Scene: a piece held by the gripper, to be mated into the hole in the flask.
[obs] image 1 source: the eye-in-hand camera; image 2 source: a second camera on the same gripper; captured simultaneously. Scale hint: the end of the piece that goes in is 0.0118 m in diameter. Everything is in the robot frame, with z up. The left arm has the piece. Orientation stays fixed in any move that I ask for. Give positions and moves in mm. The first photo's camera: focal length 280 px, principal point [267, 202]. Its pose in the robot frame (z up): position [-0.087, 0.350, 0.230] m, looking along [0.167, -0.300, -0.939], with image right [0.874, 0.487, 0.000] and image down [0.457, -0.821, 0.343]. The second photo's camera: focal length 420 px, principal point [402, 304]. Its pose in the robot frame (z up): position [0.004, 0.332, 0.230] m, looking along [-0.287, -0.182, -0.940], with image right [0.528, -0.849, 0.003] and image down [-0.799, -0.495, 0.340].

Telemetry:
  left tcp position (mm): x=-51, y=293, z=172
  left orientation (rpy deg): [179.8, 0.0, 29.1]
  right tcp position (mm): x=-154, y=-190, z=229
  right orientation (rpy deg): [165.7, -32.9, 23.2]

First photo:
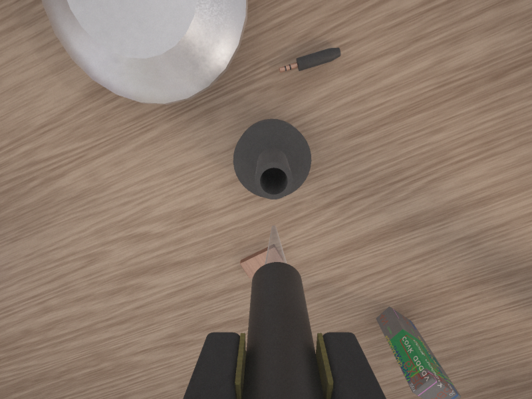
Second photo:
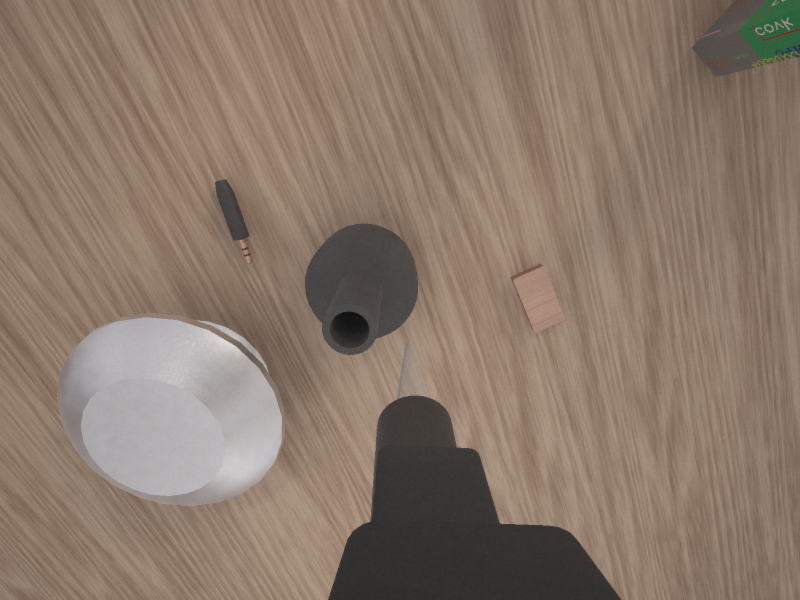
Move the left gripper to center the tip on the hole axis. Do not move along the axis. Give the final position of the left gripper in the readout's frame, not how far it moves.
x=-62, y=313, z=172
